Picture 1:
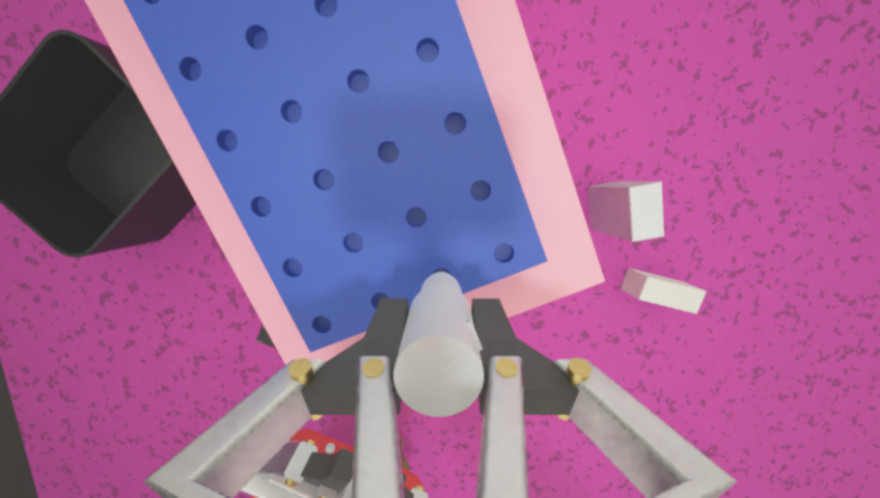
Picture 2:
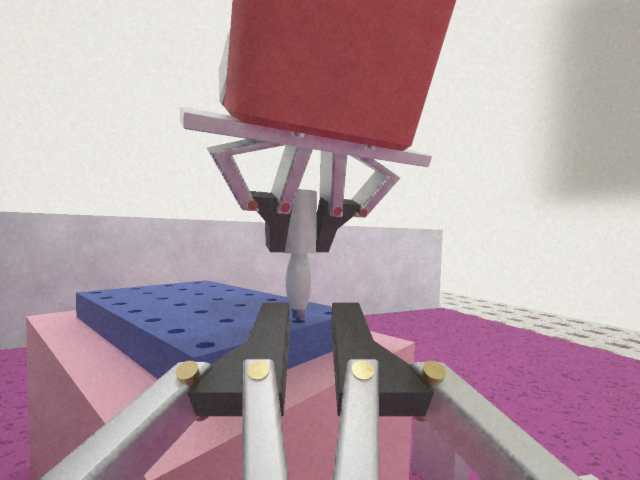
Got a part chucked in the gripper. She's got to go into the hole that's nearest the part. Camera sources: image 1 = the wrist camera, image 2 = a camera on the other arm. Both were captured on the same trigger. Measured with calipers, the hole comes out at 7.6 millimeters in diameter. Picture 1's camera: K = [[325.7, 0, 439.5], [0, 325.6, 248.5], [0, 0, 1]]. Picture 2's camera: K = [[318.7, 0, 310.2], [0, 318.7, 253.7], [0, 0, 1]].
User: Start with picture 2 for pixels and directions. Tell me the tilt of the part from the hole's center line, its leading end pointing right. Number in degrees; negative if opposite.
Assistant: 0
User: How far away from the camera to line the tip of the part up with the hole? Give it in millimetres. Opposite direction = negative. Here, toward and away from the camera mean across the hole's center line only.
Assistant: 0.0
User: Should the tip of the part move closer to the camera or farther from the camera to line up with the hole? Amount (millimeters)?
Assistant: 0.0 mm
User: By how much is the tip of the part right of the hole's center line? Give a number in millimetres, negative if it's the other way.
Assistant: 0.0
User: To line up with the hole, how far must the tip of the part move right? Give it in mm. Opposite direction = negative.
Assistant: 0.0
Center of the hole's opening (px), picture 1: (441, 278)
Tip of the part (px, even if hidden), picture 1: (441, 279)
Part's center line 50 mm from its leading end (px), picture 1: (439, 340)
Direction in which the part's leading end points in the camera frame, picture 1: [0.01, -0.20, 0.98]
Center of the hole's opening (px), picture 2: (298, 321)
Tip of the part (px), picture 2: (298, 317)
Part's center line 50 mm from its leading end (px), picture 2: (299, 221)
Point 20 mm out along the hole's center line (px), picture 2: (299, 283)
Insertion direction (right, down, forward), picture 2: [-0.02, 1.00, 0.05]
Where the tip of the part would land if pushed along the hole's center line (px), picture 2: (298, 321)
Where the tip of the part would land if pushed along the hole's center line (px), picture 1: (441, 278)
